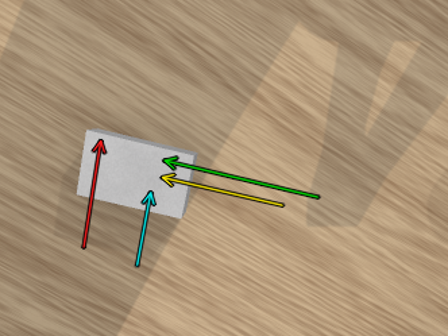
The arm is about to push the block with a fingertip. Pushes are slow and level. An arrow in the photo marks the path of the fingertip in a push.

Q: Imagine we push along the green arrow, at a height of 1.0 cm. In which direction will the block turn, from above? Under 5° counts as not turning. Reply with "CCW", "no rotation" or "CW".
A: CCW
